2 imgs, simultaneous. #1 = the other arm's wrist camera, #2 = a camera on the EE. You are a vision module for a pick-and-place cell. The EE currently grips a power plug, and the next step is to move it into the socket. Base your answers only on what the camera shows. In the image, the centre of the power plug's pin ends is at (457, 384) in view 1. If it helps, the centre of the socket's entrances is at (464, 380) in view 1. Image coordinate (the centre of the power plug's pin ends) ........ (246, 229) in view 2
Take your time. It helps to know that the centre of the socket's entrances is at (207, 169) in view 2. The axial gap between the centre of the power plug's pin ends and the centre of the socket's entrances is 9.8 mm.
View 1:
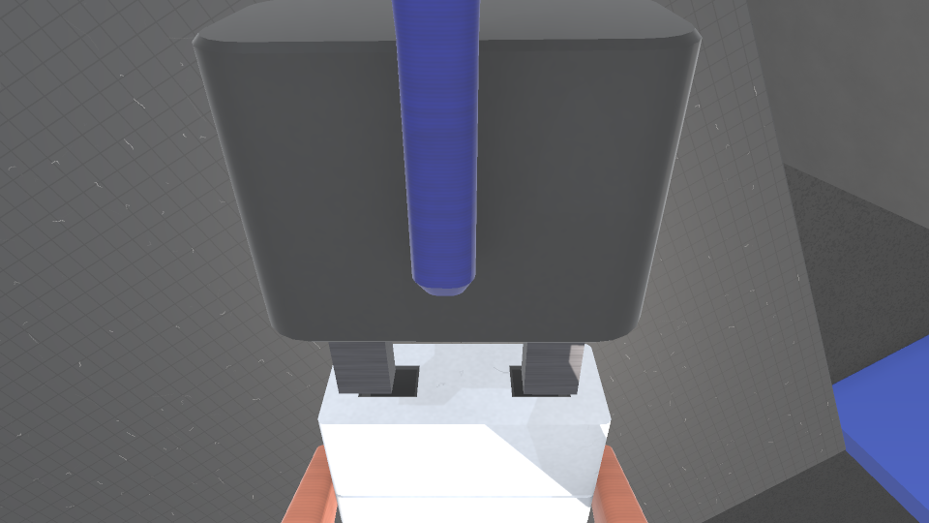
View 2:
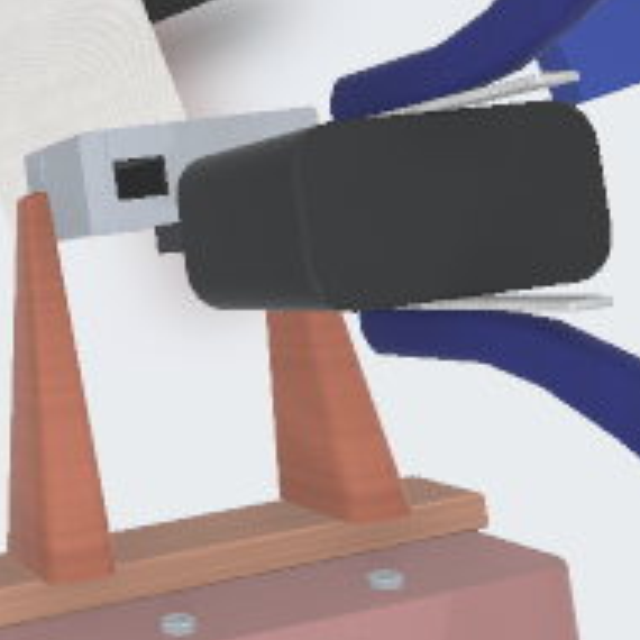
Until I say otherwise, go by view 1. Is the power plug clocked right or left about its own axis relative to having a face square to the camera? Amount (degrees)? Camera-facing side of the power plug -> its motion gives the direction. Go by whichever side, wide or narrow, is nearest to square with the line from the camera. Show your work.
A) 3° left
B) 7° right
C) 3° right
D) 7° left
Across its leading end, its midline runs from (342, 383) to (574, 384)
Square to the camera, that would run from (341, 387) to (573, 380)
So it's rolled about 3° left
So: A

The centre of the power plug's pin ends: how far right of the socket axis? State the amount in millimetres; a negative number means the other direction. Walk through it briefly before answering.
Leading end at (457, 384), socket at (464, 380)
Gap along the axis ≈ 9.8 mm
Pushed straight in, it lands at (458, 435)
Its miss has a component of 6.3 px left
Scale that way ≈ 7.14 px/mm
Offset = 6.3 / 7.14 = 0.9 mm
So: -0.9

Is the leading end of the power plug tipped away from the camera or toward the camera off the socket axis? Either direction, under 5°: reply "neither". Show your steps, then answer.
If it were straight, the power plug would be seen about 43° from end-on
It's seen about 43° from end-on
Its back end leans 43 - 43 = 0°
So: neither

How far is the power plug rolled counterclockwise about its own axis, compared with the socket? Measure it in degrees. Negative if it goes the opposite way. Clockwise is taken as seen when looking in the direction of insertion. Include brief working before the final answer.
Across its leading end, its midline runs from (342, 383) to (574, 384)
Matched to the socket, that would run from (342, 385) to (573, 383)
So it's rolled about 1° clockwise
So: -1

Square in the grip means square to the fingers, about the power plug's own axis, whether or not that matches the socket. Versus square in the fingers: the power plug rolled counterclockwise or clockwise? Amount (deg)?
0°

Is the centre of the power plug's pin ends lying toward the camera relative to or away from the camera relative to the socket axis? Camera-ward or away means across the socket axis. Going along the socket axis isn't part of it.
Toward

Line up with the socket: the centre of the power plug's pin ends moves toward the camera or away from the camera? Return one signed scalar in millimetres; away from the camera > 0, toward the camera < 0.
9.7
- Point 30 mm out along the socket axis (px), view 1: (464, 199)
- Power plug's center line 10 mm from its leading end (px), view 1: (456, 321)
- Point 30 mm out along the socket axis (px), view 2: (328, 141)
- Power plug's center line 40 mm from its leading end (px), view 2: (447, 204)
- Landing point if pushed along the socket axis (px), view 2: (211, 233)
